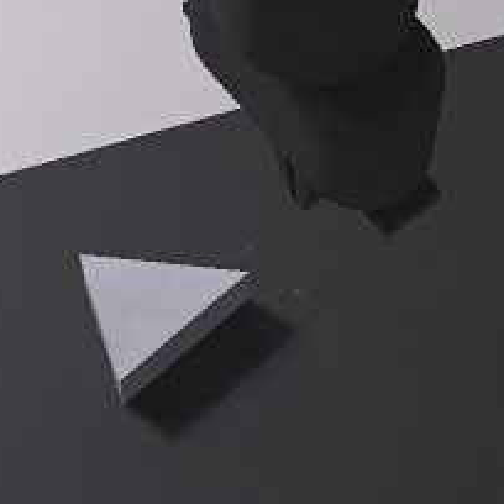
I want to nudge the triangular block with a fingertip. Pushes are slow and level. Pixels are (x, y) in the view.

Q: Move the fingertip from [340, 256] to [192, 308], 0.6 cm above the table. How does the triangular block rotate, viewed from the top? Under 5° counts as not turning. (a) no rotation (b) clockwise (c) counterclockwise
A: a
